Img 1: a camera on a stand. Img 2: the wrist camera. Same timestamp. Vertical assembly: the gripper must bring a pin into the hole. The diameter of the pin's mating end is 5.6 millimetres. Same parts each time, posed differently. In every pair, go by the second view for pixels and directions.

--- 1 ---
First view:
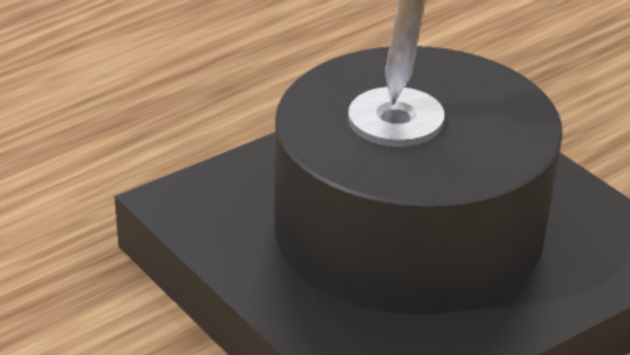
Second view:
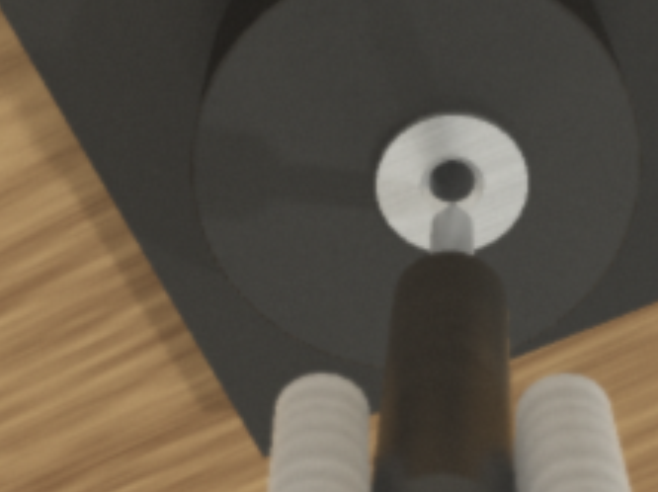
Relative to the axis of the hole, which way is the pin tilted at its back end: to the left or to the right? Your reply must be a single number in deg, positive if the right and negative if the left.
-3
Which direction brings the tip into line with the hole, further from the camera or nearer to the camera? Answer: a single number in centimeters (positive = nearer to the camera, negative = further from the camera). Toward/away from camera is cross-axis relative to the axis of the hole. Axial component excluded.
0.30
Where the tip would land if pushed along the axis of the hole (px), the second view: (453, 205)

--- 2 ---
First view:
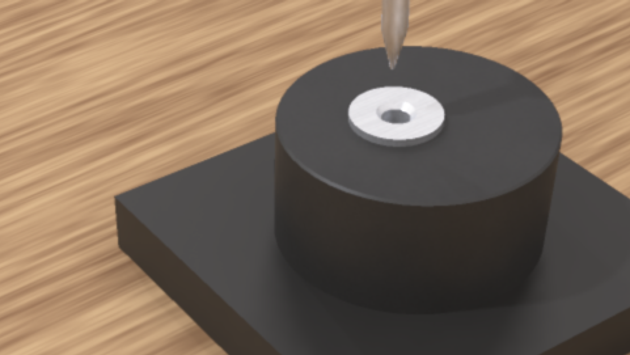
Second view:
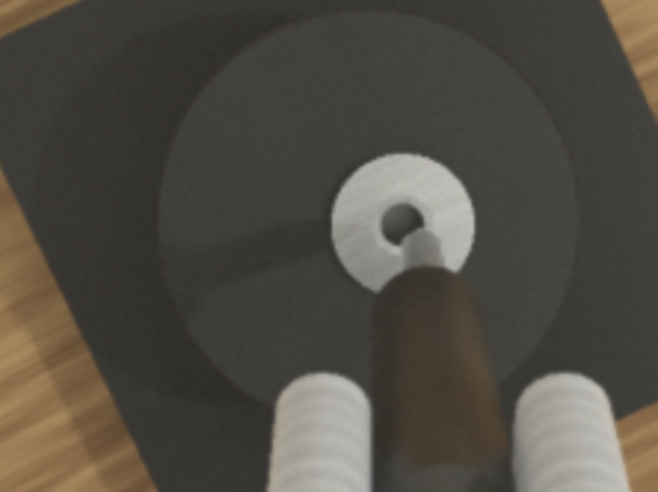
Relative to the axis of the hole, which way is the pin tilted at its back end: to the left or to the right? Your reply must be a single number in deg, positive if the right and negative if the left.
-2
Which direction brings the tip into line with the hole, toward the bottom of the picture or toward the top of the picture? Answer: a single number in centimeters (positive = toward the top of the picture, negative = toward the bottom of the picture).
0.00
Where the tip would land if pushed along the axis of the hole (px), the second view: (414, 225)

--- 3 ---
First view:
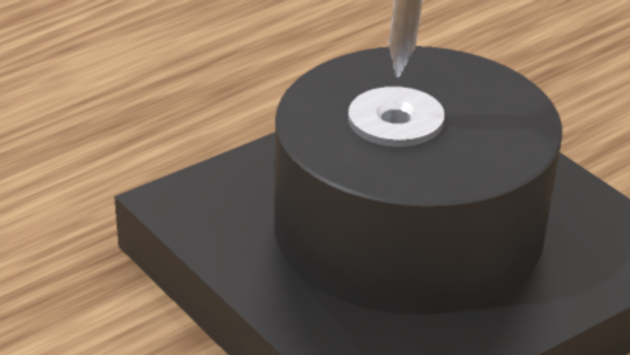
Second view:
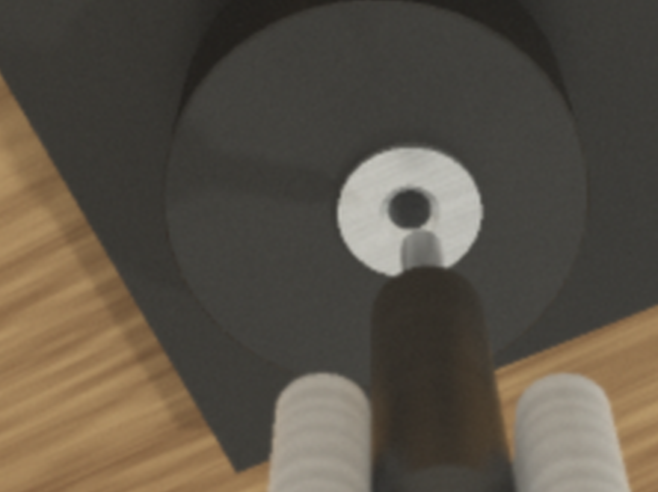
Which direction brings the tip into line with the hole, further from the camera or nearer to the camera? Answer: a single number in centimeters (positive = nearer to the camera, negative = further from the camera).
-0.22
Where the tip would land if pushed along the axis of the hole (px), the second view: (417, 198)
